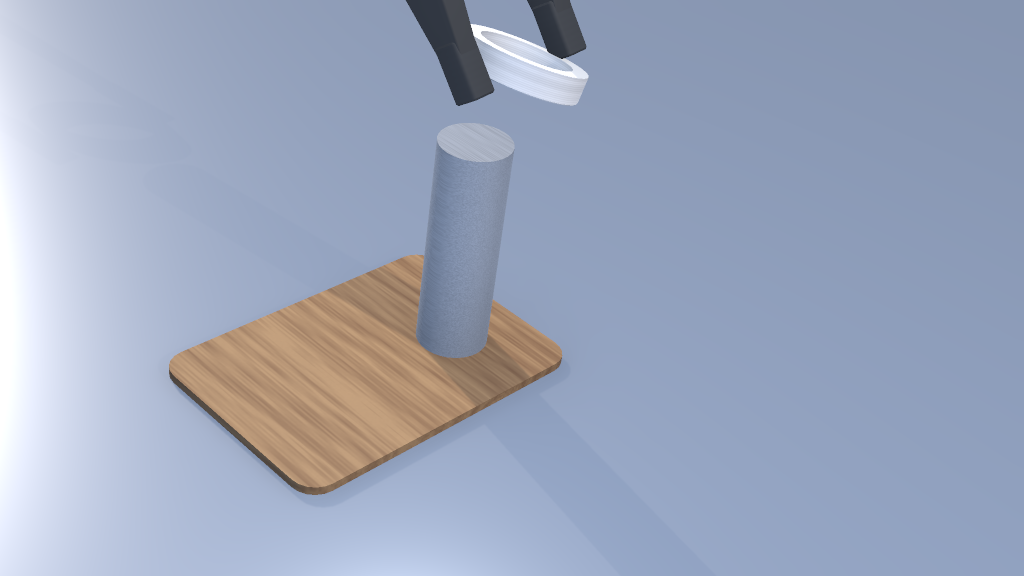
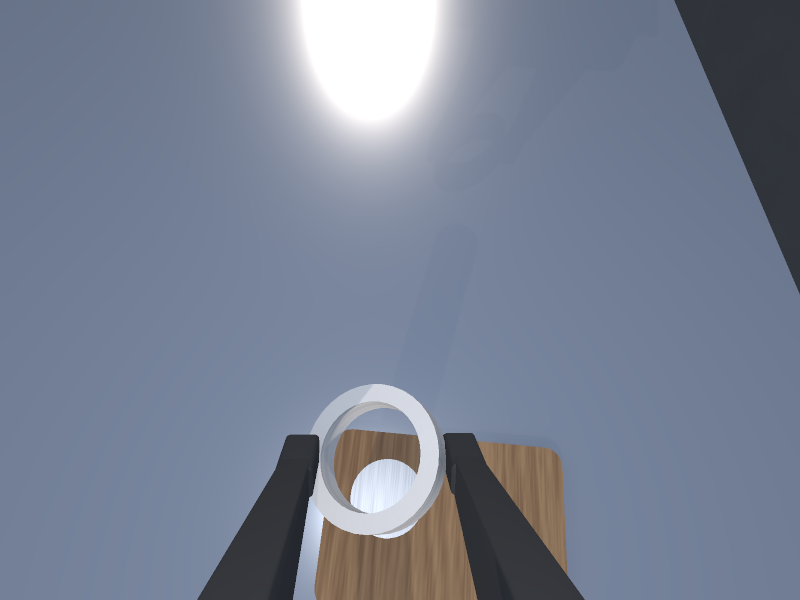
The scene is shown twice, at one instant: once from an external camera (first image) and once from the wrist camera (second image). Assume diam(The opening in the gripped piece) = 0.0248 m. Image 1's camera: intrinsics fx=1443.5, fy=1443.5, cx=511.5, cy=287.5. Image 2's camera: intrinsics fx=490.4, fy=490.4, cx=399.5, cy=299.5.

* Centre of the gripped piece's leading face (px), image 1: [515, 78]
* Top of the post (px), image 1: [475, 142]
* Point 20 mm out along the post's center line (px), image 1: [484, 72]
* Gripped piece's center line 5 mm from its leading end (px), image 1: [523, 59]
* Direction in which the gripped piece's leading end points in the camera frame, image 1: [-0.37, 0.88, 0.30]
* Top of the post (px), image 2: [387, 497]
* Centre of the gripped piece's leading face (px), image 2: [380, 459]
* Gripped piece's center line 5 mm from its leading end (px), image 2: [372, 456]
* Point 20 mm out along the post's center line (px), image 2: [389, 495]
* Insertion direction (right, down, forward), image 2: [-0.05, 0.40, 0.92]
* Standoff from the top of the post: 21 mm
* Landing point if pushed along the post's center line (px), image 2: [379, 466]
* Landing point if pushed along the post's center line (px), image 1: [505, 151]
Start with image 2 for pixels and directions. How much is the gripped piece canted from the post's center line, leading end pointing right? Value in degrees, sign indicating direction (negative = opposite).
21
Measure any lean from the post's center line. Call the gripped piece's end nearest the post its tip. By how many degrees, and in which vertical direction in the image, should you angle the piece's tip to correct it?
2° up
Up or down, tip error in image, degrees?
Down 2°
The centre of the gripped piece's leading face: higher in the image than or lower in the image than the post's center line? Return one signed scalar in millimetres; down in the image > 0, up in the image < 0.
-8
